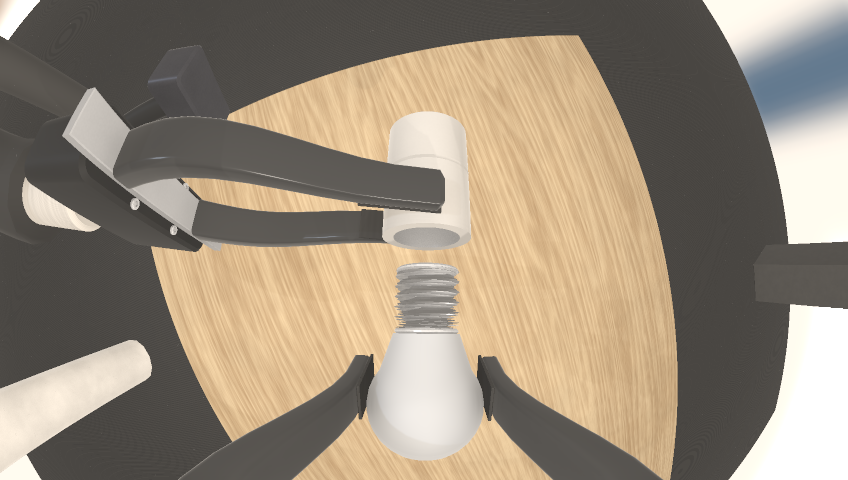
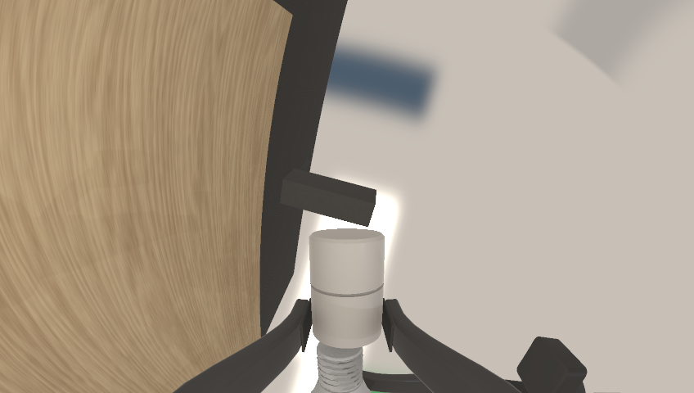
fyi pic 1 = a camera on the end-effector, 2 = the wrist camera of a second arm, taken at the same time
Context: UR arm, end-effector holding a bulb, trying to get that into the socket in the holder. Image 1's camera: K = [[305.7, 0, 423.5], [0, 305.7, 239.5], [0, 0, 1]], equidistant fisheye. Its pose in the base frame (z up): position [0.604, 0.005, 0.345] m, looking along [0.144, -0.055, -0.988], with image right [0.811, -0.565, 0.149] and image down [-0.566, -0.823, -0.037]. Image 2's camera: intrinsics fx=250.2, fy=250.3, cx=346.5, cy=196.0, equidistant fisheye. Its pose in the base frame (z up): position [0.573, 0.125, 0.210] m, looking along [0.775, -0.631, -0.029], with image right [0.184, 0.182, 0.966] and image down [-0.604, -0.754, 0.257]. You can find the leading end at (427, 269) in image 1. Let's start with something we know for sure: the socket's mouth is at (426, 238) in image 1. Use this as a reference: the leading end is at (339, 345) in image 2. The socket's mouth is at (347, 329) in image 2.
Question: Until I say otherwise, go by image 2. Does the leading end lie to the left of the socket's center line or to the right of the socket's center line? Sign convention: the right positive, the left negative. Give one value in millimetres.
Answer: -4

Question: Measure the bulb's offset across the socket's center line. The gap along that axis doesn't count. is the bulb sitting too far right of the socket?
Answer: no

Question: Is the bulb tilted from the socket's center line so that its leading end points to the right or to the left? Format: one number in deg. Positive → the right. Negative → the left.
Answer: 0

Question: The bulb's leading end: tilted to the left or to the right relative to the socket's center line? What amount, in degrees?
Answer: 0°

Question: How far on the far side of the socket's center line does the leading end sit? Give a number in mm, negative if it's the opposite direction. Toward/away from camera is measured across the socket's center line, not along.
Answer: 1

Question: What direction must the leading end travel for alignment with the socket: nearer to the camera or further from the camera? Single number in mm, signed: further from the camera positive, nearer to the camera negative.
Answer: -1
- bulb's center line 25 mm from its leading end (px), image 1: (426, 331)
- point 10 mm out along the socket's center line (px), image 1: (426, 262)
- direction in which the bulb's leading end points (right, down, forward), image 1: [0.02, -0.95, 0.30]
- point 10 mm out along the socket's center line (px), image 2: (347, 344)
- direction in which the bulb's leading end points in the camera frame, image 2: [-0.01, -1.00, -0.01]
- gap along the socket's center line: 12 mm
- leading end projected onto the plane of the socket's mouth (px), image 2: (339, 328)
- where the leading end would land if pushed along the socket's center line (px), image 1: (427, 241)
